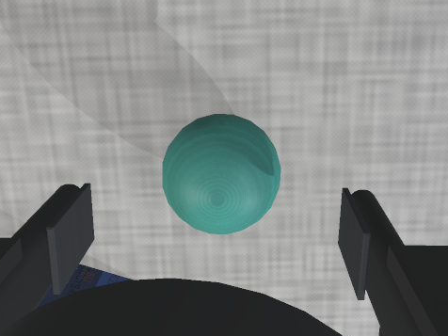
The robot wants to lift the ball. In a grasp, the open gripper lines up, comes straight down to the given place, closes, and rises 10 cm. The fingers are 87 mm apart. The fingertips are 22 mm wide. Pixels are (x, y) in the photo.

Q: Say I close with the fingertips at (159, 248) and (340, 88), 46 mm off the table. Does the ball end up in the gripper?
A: No
